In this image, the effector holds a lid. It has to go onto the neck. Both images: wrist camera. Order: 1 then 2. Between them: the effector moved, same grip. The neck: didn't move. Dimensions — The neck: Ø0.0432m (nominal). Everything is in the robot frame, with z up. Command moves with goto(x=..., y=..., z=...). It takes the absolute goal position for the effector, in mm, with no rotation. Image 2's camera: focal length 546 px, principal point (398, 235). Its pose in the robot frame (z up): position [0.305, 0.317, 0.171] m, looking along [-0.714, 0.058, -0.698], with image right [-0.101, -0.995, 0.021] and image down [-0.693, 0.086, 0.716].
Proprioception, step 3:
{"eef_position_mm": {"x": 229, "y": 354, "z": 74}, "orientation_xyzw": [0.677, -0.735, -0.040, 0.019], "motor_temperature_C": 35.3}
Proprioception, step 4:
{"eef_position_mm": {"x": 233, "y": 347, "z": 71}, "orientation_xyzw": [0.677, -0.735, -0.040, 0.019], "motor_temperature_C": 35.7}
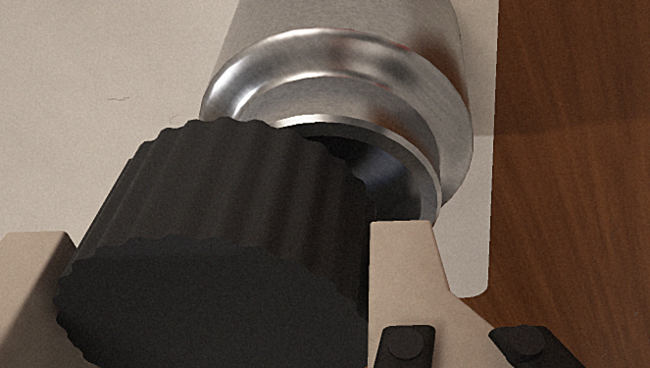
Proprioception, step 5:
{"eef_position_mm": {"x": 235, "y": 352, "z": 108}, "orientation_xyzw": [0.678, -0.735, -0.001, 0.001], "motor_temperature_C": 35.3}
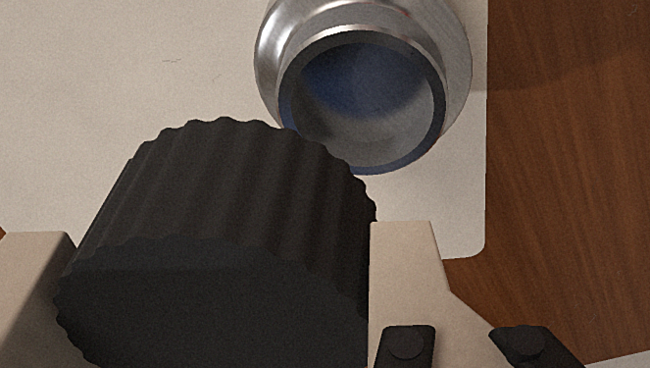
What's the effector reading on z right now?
108

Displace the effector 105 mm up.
goto(x=235, y=352, z=213)

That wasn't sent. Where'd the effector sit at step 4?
{"x": 233, "y": 347, "z": 71}
